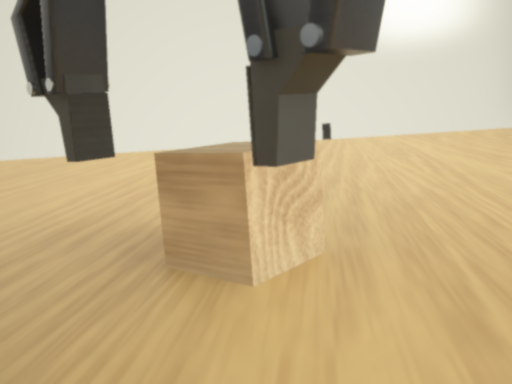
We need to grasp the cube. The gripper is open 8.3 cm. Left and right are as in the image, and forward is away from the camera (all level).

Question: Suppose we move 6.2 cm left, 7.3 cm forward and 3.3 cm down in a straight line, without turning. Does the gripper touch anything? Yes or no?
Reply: Yes
